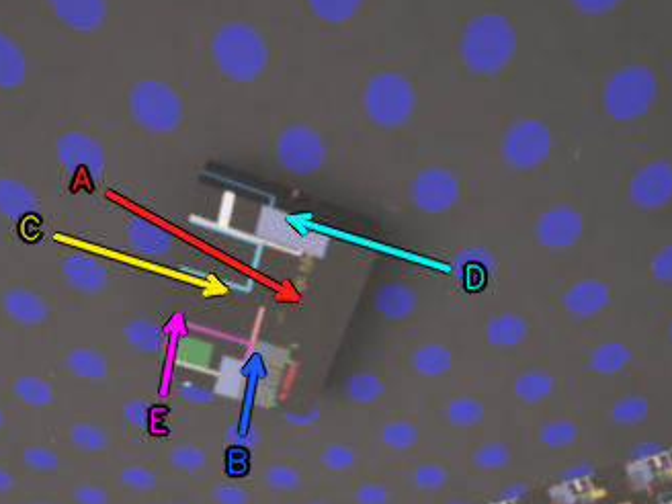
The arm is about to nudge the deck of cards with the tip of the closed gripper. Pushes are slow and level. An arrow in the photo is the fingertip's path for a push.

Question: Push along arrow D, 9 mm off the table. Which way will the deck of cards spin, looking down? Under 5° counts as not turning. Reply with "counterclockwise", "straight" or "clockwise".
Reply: counterclockwise
